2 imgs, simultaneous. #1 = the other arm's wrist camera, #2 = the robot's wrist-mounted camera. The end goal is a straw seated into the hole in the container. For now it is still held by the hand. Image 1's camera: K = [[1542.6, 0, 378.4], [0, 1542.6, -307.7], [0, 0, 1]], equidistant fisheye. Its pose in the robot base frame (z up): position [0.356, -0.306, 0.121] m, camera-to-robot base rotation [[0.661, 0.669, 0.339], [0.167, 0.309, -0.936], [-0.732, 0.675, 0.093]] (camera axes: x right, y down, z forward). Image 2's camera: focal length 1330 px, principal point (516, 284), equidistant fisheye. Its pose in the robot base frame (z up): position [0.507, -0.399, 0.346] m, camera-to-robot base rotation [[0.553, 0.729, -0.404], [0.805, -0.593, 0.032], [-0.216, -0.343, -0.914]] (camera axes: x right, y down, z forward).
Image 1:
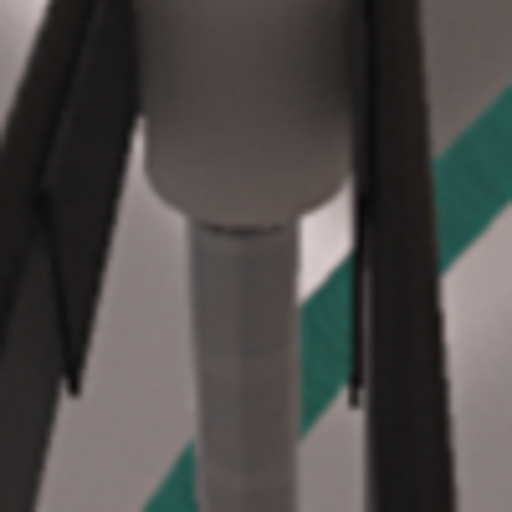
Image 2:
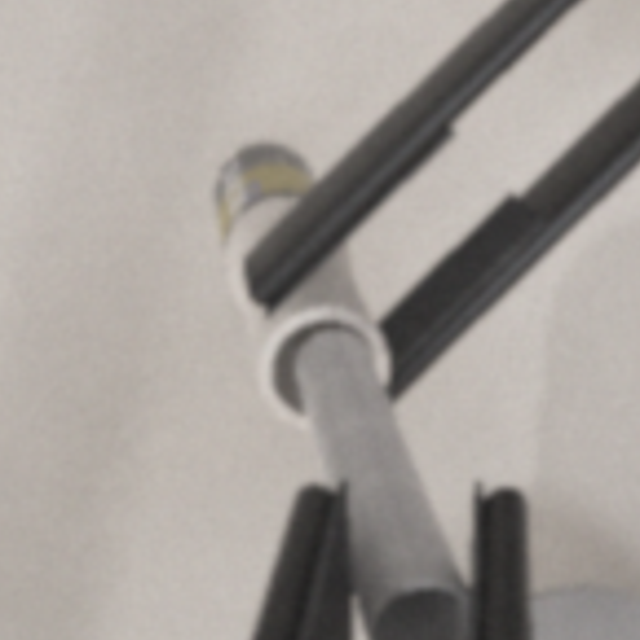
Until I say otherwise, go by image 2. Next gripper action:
It's lined up and straight, so guide it straight in.
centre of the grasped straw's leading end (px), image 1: (242, 201)
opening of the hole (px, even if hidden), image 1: (247, 168)
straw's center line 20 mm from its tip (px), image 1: (245, 356)
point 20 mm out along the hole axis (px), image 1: (252, 328)
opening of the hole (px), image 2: (324, 370)
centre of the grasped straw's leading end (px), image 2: (333, 366)
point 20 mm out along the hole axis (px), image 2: (343, 424)
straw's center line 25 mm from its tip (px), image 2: (356, 434)
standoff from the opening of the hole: 2.5 mm
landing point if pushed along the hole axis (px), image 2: (331, 360)
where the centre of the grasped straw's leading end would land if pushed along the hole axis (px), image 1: (241, 180)
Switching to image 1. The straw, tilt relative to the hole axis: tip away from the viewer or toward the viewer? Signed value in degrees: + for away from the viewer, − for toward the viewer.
-0.5
